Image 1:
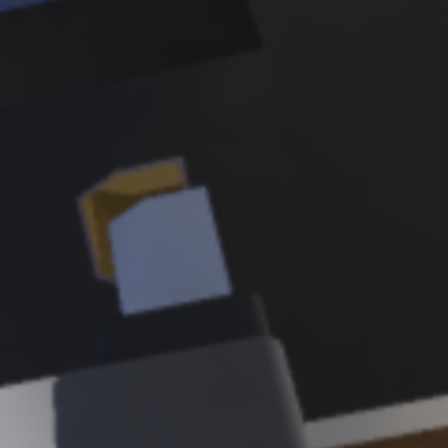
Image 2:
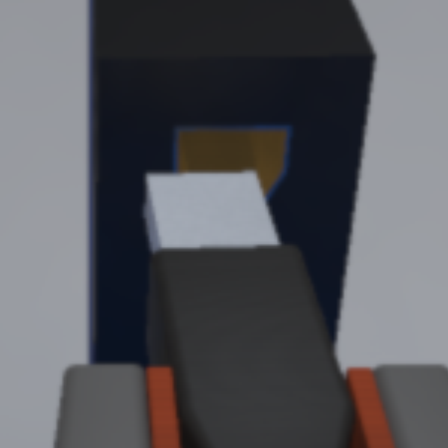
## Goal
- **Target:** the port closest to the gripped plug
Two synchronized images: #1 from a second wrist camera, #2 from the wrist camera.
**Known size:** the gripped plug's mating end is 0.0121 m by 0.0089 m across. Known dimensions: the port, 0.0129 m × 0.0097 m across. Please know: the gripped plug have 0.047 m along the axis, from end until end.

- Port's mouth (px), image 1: (140, 227)
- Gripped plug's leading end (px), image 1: (165, 250)
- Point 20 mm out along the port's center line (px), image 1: (160, 349)
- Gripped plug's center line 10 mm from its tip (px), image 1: (179, 318)
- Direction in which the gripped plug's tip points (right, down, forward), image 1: [-0.02, -0.61, 0.80]
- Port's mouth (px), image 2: (230, 164)
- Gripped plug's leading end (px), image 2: (198, 206)
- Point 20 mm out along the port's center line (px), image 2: (249, 260)
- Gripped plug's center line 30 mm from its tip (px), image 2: (241, 377)
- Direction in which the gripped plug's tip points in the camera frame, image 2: [-0.05, -0.56, 0.83]
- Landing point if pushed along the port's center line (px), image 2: (189, 150)
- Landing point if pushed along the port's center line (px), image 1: (152, 180)

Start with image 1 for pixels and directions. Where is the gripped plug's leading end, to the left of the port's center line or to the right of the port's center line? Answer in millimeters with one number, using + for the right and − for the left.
2

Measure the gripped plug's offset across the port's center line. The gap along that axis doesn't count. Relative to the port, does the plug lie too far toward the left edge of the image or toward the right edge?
It lies too far toward the right edge.

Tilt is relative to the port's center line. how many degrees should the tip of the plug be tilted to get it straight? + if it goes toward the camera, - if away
-3°

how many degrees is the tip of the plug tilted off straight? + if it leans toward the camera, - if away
+3°

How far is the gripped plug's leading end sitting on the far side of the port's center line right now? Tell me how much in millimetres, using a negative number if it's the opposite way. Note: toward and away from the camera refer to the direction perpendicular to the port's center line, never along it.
-5

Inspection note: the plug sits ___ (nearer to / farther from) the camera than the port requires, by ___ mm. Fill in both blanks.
Nearer to, 5 mm

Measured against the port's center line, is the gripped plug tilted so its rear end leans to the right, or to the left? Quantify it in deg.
Right, 1 degree
